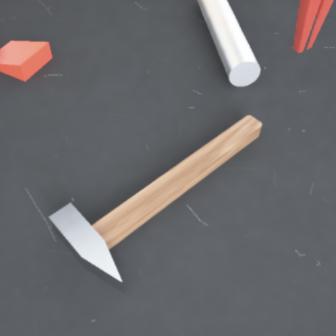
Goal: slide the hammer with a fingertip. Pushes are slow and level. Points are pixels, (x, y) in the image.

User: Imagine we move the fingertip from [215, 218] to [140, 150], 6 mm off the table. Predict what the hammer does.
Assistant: It slides, and turns counterclockwise by about 40° (seen from above).
